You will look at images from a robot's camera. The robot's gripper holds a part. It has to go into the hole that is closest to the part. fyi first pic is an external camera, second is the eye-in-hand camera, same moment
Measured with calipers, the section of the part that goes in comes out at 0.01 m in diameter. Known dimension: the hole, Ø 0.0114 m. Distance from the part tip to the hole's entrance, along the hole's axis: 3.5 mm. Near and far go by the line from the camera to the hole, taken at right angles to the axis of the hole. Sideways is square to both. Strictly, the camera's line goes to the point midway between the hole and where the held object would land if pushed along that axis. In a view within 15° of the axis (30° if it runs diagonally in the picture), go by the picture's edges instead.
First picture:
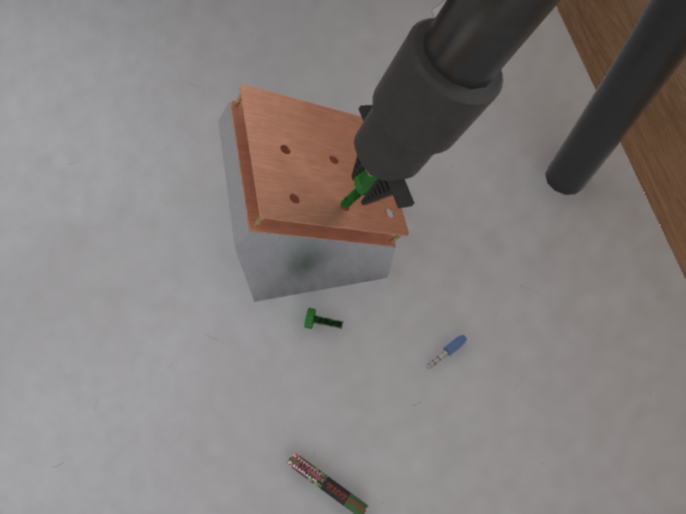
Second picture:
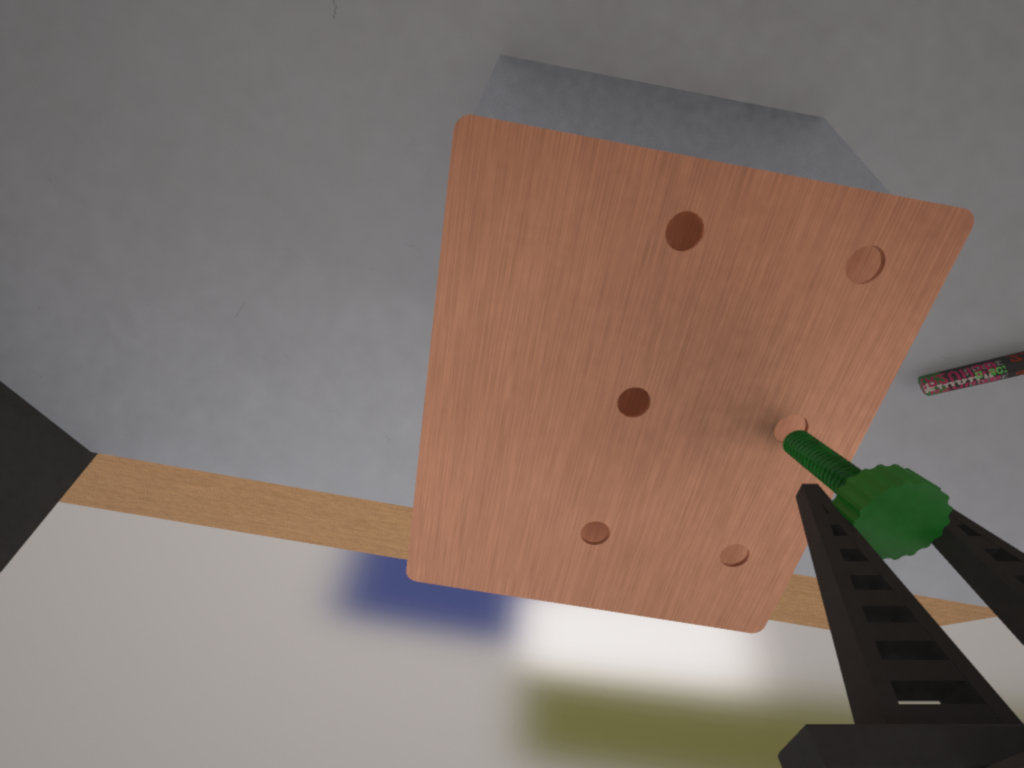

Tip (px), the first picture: (344, 204)
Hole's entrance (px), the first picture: (345, 206)
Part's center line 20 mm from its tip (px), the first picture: (356, 194)
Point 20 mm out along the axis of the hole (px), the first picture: (356, 195)
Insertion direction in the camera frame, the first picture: [-0.53, 0.45, 0.72]
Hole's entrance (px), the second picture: (791, 429)
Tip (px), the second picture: (796, 442)
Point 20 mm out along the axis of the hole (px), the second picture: (829, 459)
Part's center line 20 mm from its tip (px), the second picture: (837, 473)
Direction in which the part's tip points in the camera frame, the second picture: [0.00, -0.35, 0.94]
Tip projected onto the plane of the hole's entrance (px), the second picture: (790, 437)
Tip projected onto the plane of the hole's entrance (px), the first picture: (342, 206)
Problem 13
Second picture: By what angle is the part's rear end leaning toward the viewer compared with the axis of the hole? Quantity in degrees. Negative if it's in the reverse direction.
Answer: -1
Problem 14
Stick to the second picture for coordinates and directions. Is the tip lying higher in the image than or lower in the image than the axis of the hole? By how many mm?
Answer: 2.2 mm lower
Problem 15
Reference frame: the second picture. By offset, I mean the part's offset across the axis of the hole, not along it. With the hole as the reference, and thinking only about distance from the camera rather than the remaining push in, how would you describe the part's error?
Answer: Further from the camera than the target
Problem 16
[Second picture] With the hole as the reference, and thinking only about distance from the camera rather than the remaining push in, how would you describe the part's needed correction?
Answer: Closer to the camera
